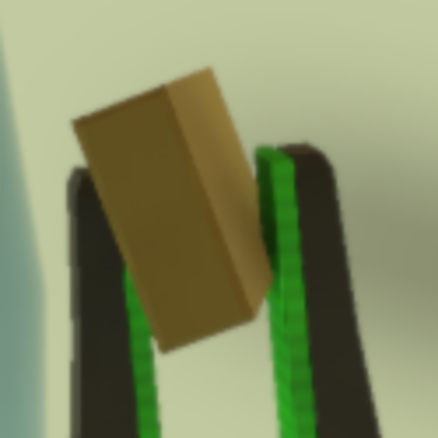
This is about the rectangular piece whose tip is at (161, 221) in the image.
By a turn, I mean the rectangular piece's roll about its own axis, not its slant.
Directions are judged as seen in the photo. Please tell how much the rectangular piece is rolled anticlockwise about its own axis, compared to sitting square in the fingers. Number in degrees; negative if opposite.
15
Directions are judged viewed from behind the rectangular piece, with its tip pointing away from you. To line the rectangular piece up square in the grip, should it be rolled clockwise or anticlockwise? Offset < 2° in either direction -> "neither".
anticlockwise
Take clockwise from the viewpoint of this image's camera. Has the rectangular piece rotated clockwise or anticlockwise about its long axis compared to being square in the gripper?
anticlockwise
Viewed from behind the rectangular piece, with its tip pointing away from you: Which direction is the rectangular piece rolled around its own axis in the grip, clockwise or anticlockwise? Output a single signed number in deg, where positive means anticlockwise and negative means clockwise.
-15
